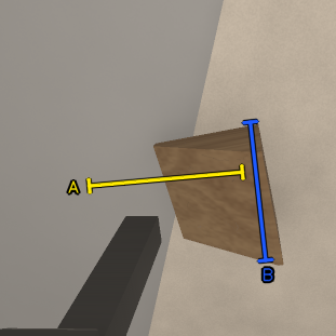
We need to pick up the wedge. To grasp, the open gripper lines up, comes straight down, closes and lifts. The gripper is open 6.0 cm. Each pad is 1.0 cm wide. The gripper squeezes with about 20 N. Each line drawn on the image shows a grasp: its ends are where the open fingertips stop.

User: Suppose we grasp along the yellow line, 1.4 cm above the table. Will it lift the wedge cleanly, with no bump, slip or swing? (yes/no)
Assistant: no
